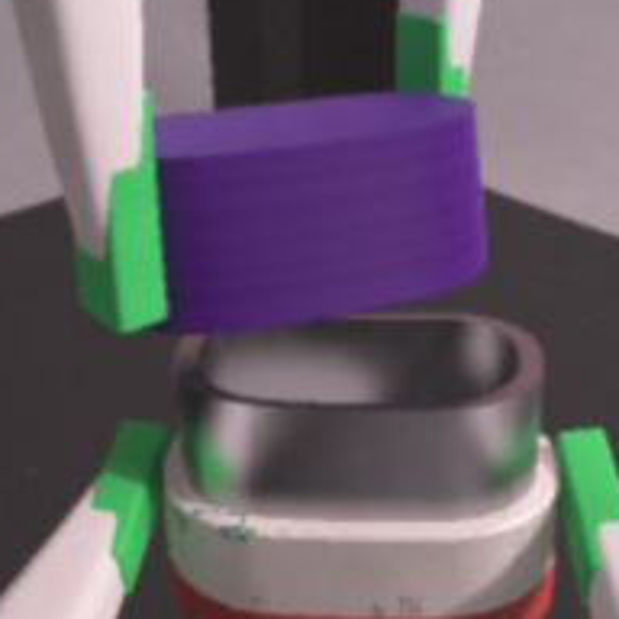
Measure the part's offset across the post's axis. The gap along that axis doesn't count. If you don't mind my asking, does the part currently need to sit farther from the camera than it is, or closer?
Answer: closer
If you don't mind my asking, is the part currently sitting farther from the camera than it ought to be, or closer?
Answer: farther
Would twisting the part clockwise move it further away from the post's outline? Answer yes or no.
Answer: No
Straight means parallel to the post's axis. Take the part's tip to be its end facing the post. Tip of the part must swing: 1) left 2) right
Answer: 1
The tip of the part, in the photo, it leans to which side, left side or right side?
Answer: right
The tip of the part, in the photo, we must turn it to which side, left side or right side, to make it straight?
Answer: left
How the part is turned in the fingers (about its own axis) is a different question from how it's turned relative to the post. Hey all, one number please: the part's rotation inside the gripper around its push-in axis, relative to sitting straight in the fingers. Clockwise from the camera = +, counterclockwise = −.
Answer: 30°
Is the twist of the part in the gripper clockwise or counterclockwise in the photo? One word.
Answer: clockwise
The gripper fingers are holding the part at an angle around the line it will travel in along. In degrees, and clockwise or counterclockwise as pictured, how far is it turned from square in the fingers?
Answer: 30 degrees, clockwise
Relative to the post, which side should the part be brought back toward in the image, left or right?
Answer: Right
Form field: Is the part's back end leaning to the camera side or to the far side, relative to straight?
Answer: The back end leans 3° to the far side.
